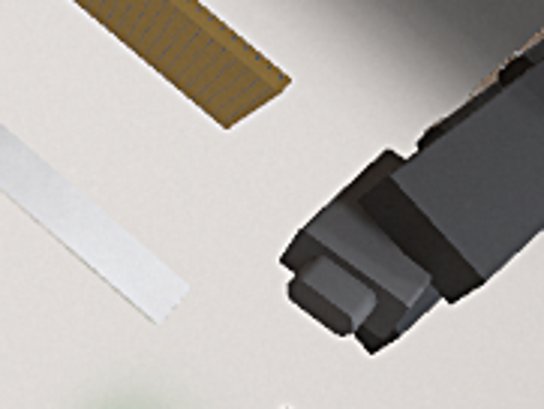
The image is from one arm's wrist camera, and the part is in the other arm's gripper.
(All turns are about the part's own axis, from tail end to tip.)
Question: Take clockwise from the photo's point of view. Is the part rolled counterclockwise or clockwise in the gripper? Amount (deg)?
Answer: counterclockwise, 12.5 degrees
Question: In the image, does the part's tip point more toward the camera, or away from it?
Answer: toward
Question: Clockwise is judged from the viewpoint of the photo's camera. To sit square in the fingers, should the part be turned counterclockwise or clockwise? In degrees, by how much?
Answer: clockwise, 12.5 degrees
